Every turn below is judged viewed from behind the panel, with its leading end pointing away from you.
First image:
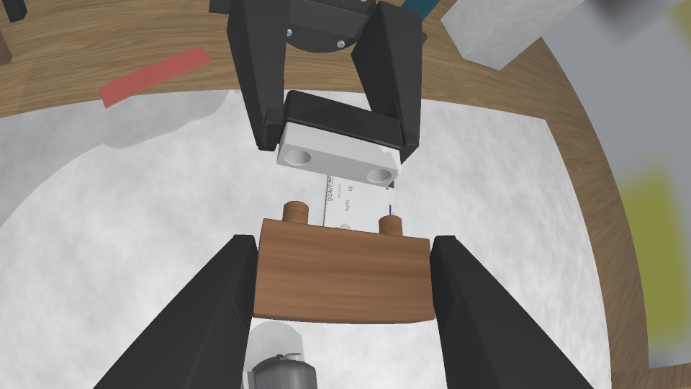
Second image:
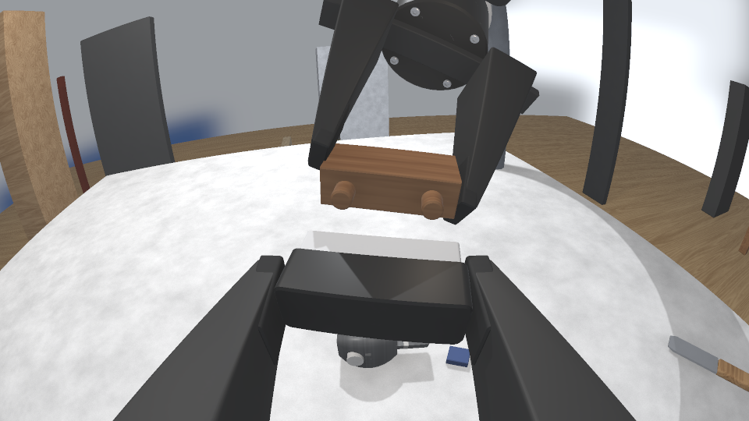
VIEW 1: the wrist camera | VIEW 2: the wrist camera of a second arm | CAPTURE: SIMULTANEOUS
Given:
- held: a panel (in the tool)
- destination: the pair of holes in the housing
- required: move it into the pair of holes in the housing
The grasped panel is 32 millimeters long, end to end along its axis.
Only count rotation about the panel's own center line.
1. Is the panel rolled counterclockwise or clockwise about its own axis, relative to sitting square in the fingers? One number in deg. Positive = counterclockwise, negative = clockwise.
-18.2
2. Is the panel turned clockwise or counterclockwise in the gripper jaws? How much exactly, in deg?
Clockwise, 18.2°
